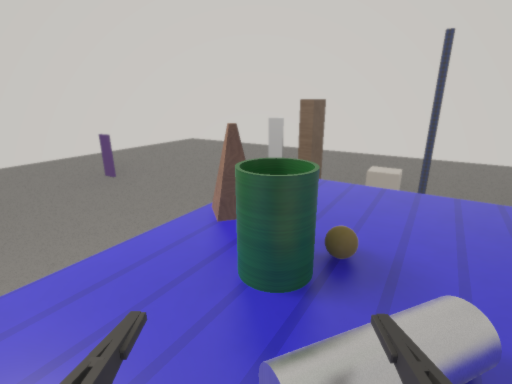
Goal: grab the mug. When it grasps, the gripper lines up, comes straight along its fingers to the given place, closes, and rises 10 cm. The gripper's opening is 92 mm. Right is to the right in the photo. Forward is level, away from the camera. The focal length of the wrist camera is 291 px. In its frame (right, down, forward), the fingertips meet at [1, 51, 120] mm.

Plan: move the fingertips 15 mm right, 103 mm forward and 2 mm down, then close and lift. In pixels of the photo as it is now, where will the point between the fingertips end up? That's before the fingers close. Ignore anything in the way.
[277, 220]

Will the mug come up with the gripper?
No
